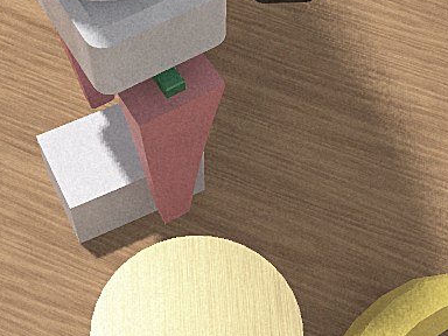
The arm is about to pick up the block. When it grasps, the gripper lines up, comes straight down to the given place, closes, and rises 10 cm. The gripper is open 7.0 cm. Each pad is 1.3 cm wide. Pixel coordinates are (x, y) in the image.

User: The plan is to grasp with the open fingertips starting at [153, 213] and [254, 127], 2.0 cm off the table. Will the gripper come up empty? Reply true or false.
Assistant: true
